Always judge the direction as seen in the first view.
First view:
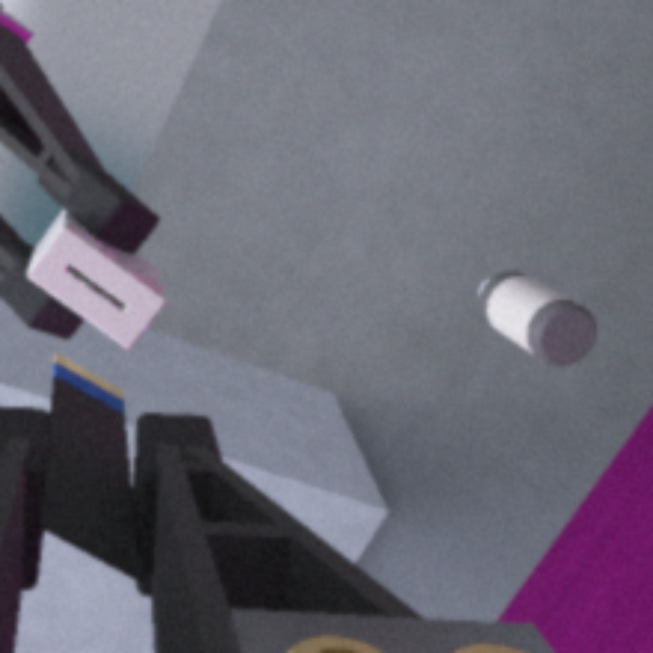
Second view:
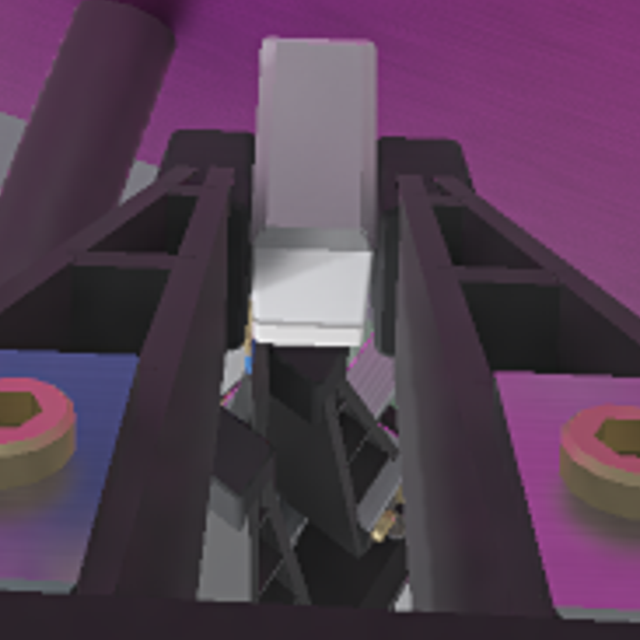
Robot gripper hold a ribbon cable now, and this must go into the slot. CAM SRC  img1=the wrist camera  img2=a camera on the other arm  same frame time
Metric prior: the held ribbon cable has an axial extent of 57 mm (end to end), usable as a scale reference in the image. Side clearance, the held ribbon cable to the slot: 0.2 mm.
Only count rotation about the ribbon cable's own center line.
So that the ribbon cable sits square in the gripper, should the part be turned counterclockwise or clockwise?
counterclockwise

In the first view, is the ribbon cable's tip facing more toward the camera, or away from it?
away

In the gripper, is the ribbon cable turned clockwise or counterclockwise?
clockwise
